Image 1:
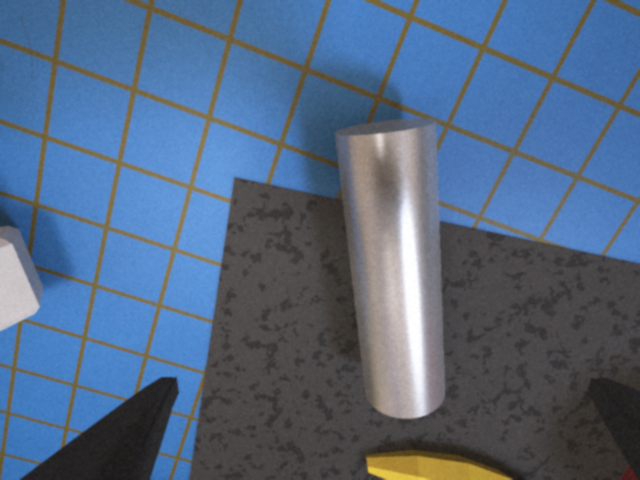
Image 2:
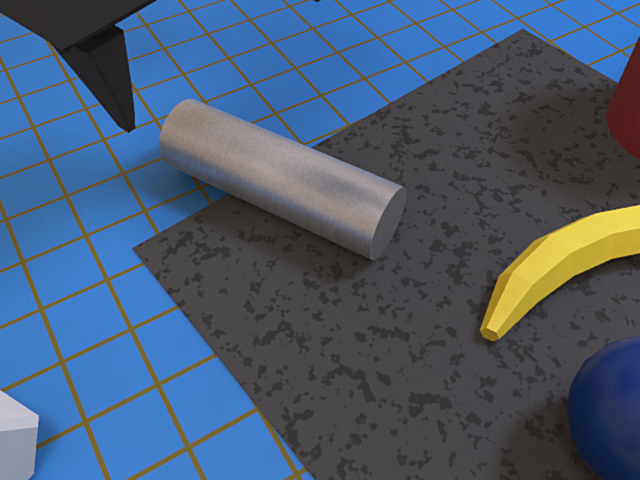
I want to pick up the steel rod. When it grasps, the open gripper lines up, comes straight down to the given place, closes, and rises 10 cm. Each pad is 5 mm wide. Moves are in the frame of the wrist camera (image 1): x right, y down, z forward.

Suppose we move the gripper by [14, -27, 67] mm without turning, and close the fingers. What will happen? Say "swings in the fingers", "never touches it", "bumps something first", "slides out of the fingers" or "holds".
slides out of the fingers

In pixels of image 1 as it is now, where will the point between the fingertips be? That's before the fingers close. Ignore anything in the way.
[393, 265]

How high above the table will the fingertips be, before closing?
28 mm
